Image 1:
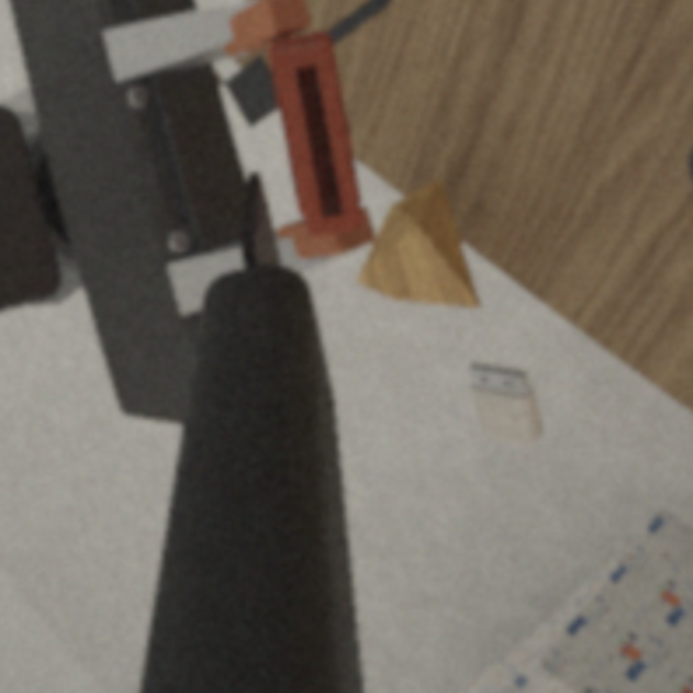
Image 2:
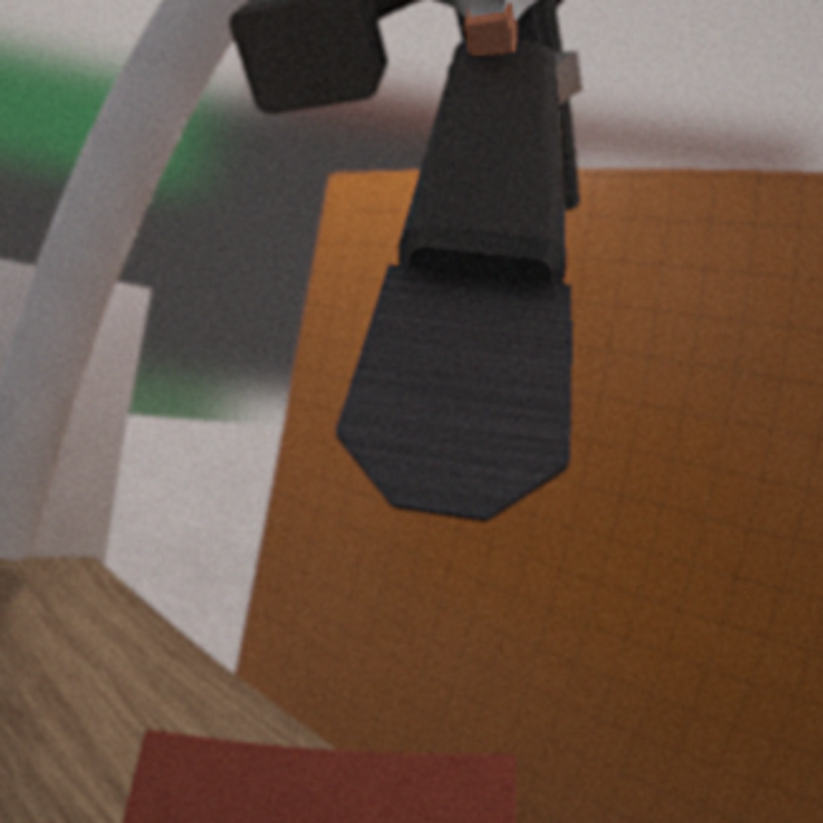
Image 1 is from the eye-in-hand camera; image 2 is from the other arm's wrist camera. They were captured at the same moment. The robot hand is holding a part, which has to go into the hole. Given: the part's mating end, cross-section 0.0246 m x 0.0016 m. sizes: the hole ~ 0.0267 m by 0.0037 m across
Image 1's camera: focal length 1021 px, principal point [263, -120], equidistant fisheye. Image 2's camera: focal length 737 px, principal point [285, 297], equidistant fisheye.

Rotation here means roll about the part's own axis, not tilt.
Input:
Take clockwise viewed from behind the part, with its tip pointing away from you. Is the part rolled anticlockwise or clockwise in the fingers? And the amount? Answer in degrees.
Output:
Anticlockwise, 12°

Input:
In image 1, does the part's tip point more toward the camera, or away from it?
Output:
Away

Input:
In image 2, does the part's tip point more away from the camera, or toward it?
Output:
Toward
